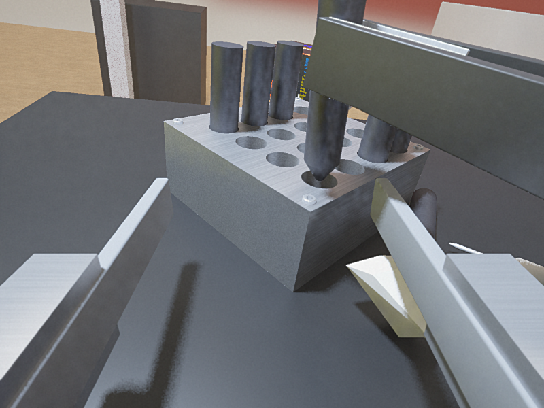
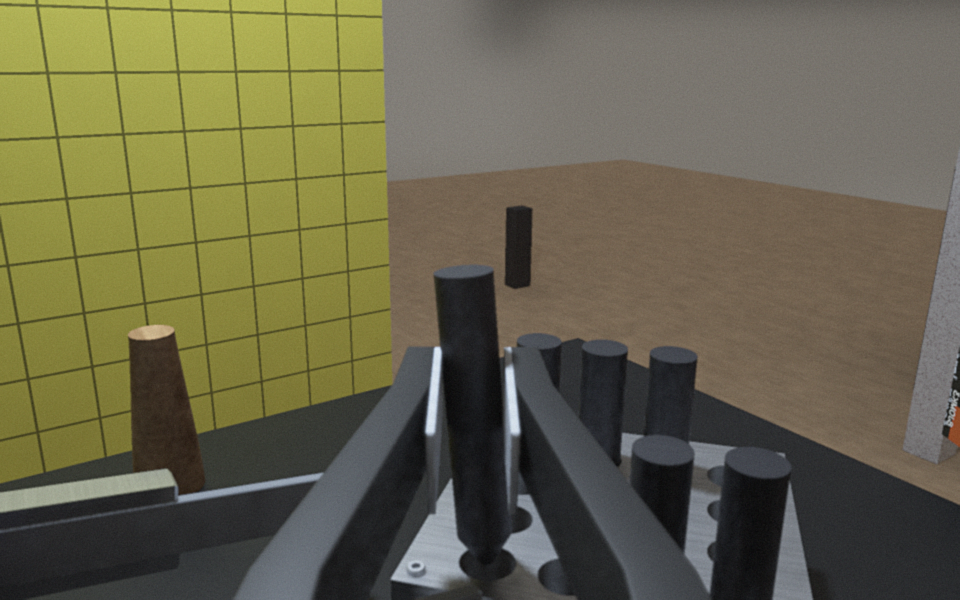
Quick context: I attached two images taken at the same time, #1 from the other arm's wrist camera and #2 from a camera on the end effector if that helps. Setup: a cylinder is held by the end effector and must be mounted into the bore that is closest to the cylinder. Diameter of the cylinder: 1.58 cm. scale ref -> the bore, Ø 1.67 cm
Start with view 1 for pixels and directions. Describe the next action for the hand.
Tilt the cylinder's tail end 5° right and 3° away from the camera, pivoting on its tip. Then push it straight in.

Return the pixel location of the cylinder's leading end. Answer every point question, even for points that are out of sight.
(319, 178)

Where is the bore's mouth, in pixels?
(319, 179)

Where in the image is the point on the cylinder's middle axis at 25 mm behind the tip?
(326, 126)

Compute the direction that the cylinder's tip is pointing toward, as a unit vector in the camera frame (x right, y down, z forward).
[-0.03, 0.81, 0.58]

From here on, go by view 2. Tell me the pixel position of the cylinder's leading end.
(486, 561)

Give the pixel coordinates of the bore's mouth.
(487, 562)

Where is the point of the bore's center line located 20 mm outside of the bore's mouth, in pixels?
(488, 501)

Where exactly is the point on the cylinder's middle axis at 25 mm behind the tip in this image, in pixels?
(480, 482)

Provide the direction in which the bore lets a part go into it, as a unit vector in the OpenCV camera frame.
[-0.01, 0.95, 0.30]

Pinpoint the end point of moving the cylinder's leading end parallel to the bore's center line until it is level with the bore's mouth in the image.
(486, 562)

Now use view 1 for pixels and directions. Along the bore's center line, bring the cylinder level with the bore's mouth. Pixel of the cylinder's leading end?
(319, 179)
